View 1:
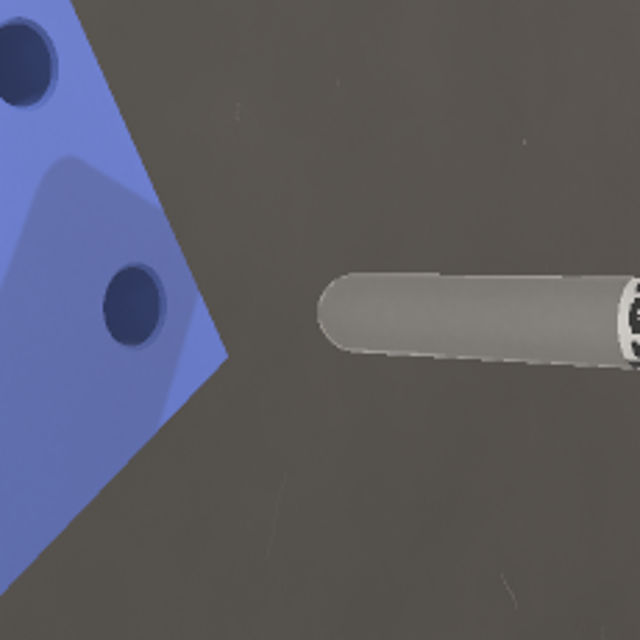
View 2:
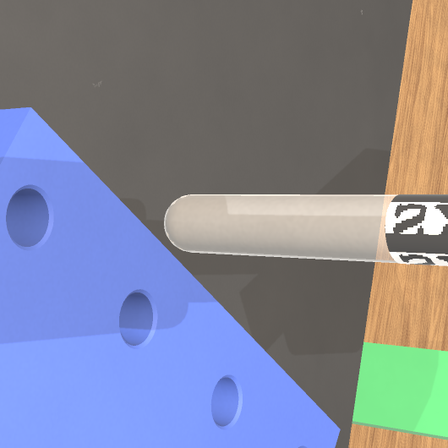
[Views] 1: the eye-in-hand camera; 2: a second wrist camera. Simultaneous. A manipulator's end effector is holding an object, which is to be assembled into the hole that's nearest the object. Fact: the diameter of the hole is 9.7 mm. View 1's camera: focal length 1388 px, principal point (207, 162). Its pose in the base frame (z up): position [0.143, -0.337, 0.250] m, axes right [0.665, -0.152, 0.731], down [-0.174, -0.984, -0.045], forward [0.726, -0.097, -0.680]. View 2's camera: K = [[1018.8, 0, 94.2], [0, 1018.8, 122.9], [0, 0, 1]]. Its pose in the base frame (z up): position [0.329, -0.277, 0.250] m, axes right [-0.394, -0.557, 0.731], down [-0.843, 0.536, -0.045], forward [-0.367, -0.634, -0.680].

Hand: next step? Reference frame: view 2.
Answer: It's lined up and straight, so guide it straight in.
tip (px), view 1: (326, 311)
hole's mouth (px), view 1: (135, 306)
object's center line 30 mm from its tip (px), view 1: (579, 320)
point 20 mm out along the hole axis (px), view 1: (258, 311)
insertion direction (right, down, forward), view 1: [-0.73, 0.05, 0.68]
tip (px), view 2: (170, 222)
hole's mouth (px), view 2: (30, 217)
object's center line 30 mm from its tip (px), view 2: (357, 227)
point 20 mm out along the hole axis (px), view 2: (120, 219)
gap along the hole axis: 29.9 mm
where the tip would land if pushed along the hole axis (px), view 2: (29, 218)
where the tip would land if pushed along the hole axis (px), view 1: (134, 305)

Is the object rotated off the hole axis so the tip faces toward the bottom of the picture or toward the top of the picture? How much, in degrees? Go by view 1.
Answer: 0°
